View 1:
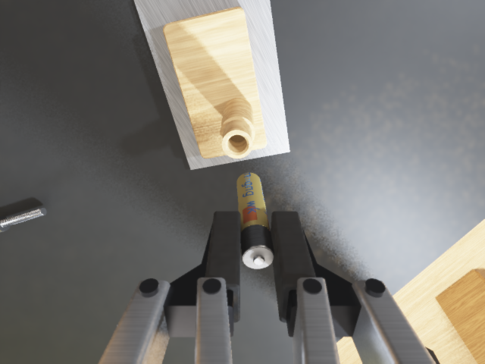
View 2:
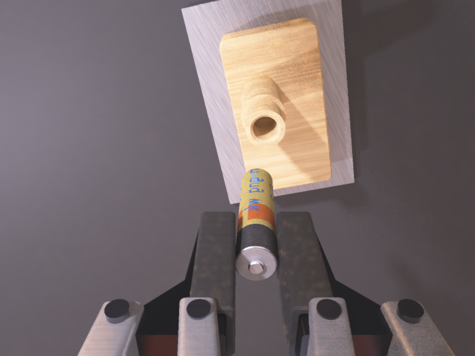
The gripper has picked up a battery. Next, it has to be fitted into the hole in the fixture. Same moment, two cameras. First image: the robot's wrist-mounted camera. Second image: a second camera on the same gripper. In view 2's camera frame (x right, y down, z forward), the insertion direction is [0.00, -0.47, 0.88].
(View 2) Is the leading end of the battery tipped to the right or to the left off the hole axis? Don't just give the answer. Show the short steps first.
Leading end at (257, 181)
30 mm back along its center line: (256, 231)
If it were straight, that would be at (262, 234)
The difference has a component of 5.1 px to the left
At about 3.68 px/mm, that's 5.1 / 3.68 = 1.4 mm
Its rear end leans asin(1.4 / 30) = 3° that way, so its leading end points to the right
=> Right
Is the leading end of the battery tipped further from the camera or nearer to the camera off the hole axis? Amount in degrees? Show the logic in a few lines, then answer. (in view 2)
If it were straight, the battery would be seen about 29° from end-on
It's seen about 27° from end-on
Its rear end leans 29 - 27 = 2° nearer to the camera, so its leading end points further from the camera
=> 2° further
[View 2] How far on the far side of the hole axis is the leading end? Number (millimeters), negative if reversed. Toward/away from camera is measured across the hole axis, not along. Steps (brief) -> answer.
View 2: leading end at (257, 181), hole at (265, 129)
View 1: leading end at (248, 182), hole at (237, 144)
Let g be the gap along the axis, d the offset away from view 2's camera, and s the offset to the right in view 2
s ≈ -5.7 mm
In view 2 it looks 16.9 mm out along the axis: 0.36 g + 0.93 d + 0.04 s = 16.9
In view 1 it looks 16.2 mm out along the axis: 0.41 g - 0.9 d + 0.17 s = 16.2
Solving: g = 44.5 mm, d = 1.2 mm
=> +1.2
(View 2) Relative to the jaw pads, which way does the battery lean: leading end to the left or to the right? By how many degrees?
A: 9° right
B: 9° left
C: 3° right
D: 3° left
C
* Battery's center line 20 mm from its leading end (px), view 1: (252, 210)
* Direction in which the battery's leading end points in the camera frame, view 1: [-0.05, -0.55, 0.83]
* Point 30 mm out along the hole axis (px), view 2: (270, 158)
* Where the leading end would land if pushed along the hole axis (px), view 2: (252, 133)
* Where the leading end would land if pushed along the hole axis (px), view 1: (247, 141)
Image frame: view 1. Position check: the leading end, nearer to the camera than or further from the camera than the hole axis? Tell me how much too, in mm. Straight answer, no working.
1.9 mm nearer
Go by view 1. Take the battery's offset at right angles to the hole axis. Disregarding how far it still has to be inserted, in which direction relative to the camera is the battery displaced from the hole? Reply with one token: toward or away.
toward
